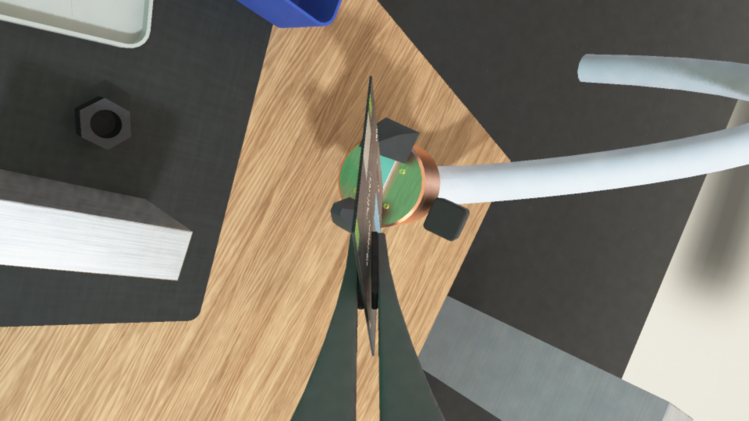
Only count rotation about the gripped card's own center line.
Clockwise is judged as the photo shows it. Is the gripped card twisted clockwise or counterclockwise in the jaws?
Counterclockwise

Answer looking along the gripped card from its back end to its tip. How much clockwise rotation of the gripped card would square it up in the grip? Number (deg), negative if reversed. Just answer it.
5.6
